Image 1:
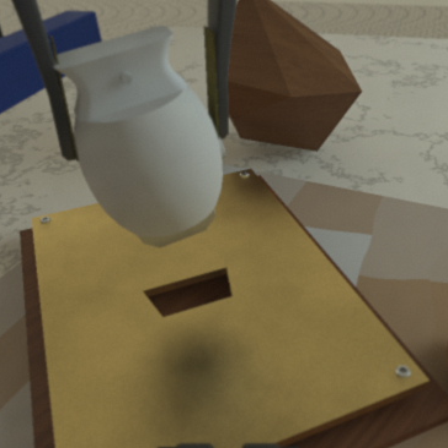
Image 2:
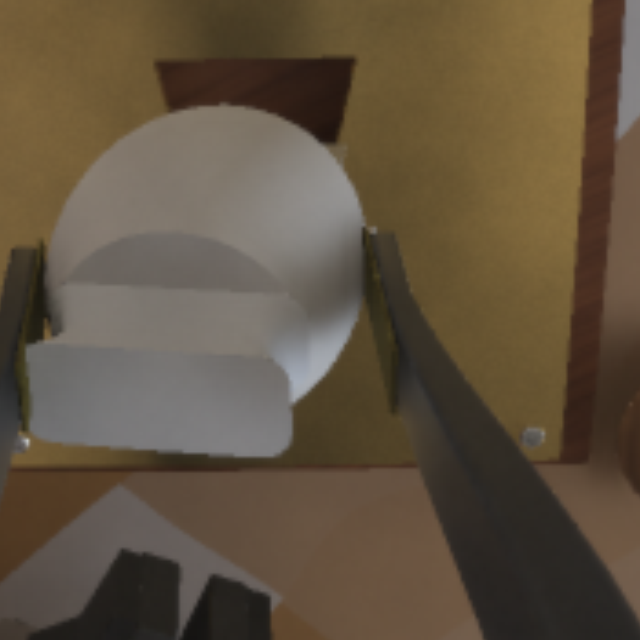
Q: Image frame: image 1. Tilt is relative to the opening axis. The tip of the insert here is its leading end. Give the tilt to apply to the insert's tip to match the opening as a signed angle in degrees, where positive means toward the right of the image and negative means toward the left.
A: -8°
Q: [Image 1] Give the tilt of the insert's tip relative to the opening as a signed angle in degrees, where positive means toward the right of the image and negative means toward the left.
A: +8°
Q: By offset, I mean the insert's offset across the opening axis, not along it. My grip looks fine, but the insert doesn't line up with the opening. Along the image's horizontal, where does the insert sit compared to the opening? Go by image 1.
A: To the left of it.
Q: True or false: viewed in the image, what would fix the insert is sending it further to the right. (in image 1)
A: True
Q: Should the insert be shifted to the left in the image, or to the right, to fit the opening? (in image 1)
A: It should be shifted to the right.
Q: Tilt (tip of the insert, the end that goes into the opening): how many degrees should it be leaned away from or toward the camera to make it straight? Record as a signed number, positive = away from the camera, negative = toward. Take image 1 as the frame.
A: -2°
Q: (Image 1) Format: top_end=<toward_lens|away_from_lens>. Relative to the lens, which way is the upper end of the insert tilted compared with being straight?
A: top_end=toward_lens
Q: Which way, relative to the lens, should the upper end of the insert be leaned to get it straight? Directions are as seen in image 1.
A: Away from the lens
